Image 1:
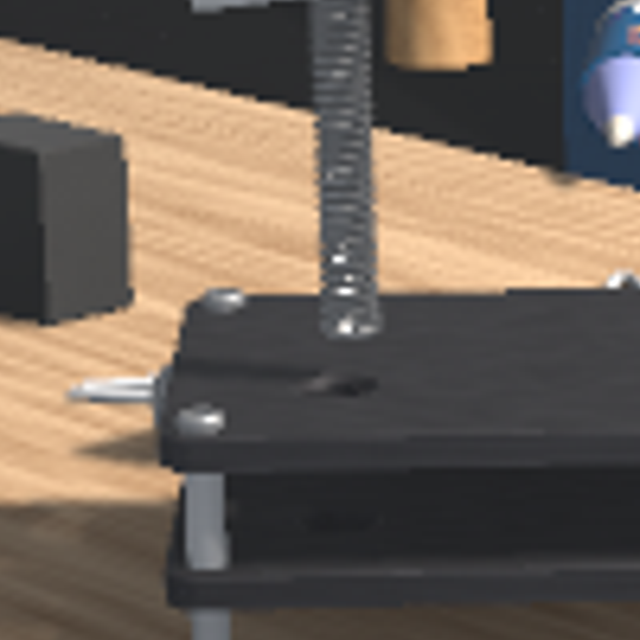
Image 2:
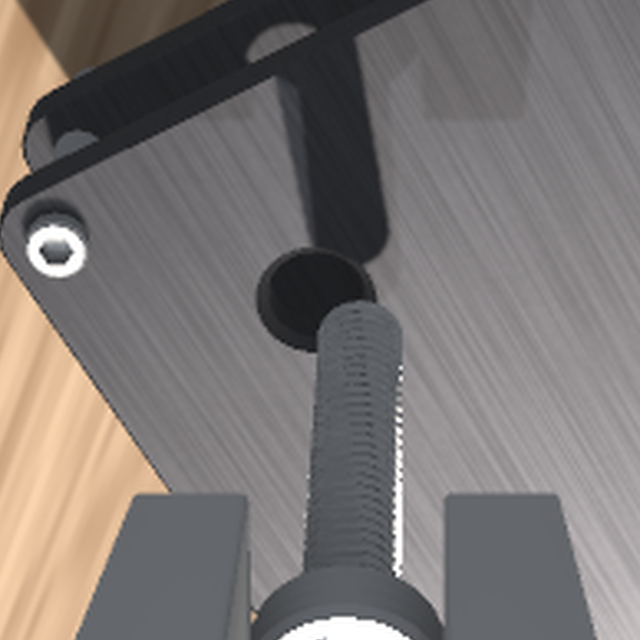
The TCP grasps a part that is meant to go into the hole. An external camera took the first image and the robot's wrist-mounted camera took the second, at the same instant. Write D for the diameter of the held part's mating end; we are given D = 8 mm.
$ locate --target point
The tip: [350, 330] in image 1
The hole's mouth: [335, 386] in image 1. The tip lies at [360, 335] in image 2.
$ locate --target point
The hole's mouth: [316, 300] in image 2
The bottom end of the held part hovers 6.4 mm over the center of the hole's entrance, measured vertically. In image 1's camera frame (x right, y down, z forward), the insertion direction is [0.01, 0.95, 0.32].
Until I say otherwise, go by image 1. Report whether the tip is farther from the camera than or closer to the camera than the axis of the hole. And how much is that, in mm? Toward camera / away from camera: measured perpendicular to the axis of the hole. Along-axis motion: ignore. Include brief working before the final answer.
Image 1: tip at [350, 330], hole at [335, 386]
Image 2: tip at [360, 335], hole at [316, 300]
Let g be the gap along the axis, d the offset away from image 1's camera, and s the offset to the right in image 1
s ≈ 2.2 mm
In image 1 it looks 7.1 mm out along the axis: 0.97 g + 0.26 d = 7.1
In image 2 it looks 4.3 mm across the axis (right is positive): 0.82 d + 0.57 s = 4.3
Solving: g = 6.3 mm, d = 3.7 mm
Answer: 3.7 mm farther
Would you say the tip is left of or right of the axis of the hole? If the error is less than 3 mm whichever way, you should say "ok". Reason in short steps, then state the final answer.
Tip at [350, 330], hole at [335, 386]
Gap along the axis ≈ 6.4 mm
Pushed straight in, it lands at [352, 378]
Its miss has a component of 17.1 px right
Scale that way ≈ 7.69 px/mm
Offset = 17.1 / 7.69 = 2.2 mm
Answer: ok
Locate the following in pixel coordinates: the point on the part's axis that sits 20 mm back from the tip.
[345, 180]
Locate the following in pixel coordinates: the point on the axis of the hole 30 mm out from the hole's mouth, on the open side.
[327, 159]
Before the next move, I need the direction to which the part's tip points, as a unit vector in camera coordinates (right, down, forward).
[0.01, 0.95, 0.32]
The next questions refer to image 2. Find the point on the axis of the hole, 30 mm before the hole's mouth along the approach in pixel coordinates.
[303, 476]
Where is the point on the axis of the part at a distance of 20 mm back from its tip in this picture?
[355, 453]
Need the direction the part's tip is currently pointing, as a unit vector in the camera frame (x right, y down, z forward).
[0.00, -0.58, 0.81]
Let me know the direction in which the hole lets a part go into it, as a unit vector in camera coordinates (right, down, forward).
[0.00, -0.58, 0.81]
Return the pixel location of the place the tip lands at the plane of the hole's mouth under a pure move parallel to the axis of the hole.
[362, 301]
